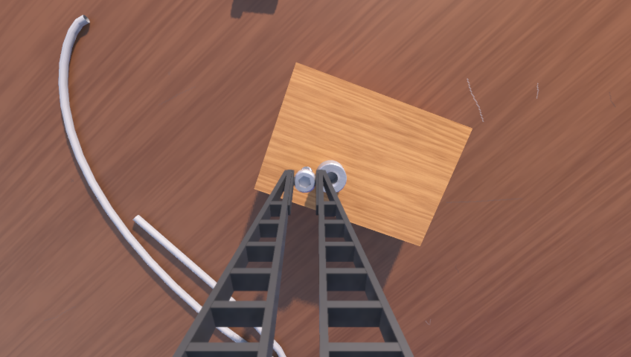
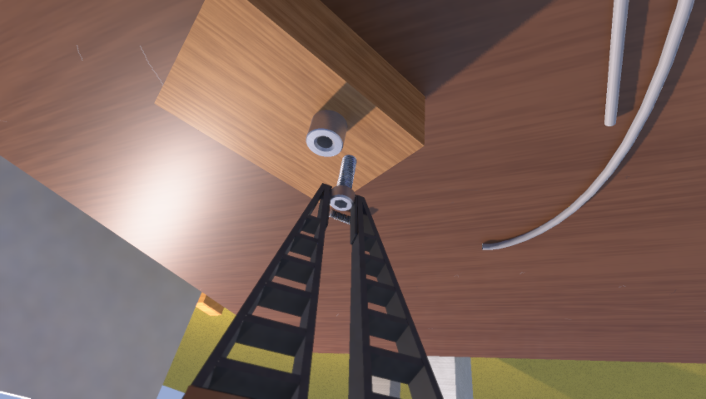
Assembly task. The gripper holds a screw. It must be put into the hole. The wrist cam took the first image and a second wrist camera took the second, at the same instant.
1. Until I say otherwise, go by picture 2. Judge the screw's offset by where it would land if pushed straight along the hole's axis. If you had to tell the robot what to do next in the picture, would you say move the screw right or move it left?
I'd say move it left.
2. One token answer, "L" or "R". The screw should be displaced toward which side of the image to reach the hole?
L
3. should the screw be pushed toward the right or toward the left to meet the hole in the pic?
toward the left
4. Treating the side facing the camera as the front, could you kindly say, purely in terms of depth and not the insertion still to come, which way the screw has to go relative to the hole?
Toward the front
